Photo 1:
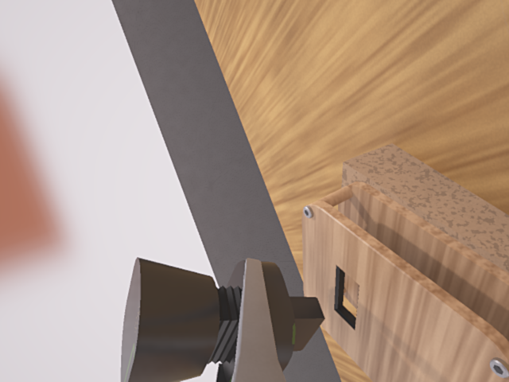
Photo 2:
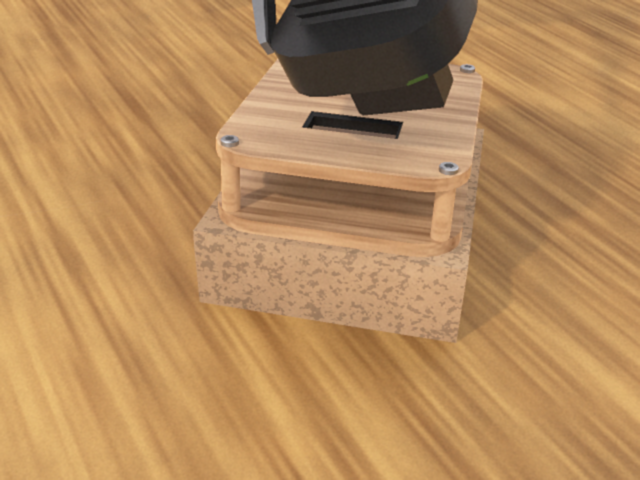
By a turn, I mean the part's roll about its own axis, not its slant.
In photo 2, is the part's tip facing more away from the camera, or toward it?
away

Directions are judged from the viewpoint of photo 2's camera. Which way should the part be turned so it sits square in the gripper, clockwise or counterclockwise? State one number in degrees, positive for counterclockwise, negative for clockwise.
17

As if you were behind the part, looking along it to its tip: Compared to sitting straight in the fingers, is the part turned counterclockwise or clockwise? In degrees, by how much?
clockwise, 17°

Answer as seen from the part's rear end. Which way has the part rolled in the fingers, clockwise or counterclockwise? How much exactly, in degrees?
clockwise, 17°
